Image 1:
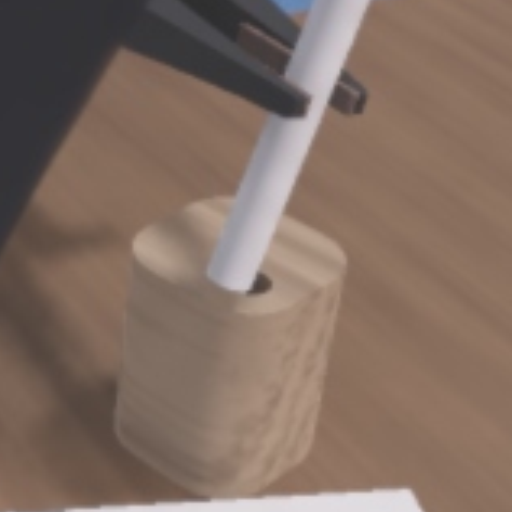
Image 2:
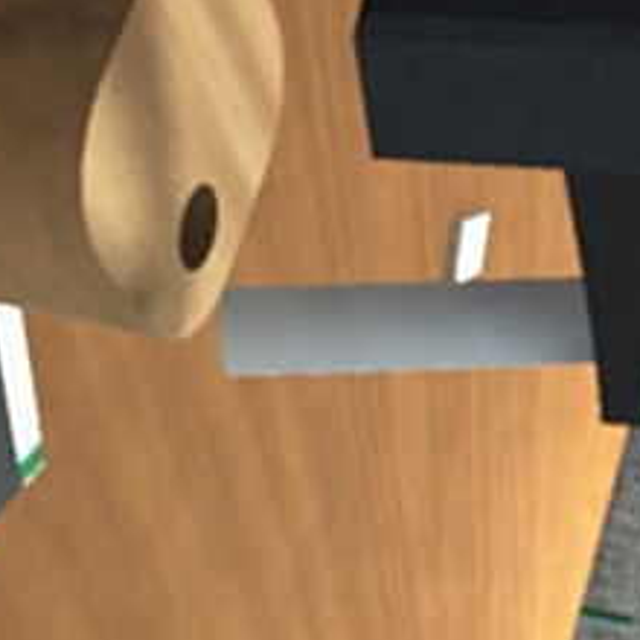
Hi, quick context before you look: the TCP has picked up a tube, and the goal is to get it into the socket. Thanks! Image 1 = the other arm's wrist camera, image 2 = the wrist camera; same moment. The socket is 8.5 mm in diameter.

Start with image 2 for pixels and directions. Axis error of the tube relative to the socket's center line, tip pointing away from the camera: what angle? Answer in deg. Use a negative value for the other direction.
-10
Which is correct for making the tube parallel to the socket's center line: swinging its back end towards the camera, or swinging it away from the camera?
towards
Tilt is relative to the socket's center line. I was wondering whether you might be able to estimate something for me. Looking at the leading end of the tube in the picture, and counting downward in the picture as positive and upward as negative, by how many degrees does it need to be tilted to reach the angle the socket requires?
-13°
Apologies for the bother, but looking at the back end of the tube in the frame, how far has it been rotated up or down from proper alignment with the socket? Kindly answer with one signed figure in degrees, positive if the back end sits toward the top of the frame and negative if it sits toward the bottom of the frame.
+13°
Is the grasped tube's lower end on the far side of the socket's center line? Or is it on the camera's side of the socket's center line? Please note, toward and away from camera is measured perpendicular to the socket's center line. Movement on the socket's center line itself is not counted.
camera's side
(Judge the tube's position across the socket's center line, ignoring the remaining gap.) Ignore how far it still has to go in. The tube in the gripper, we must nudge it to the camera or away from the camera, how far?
Away from the camera, 2 mm.
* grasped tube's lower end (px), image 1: (228, 279)
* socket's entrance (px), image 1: (248, 281)
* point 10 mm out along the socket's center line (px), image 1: (255, 236)
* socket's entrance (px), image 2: (199, 227)
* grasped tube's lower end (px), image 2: (228, 331)
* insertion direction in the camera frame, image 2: [-0.98, -0.20, 0.09]
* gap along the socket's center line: 5 mm
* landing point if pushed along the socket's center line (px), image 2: (173, 320)
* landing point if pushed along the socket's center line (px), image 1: (224, 303)
